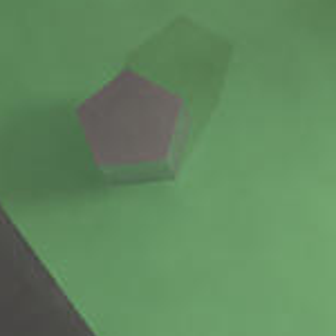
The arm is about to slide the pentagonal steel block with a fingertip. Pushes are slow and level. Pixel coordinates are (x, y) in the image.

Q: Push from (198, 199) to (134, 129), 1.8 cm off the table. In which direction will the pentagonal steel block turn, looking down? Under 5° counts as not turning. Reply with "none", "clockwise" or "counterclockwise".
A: none
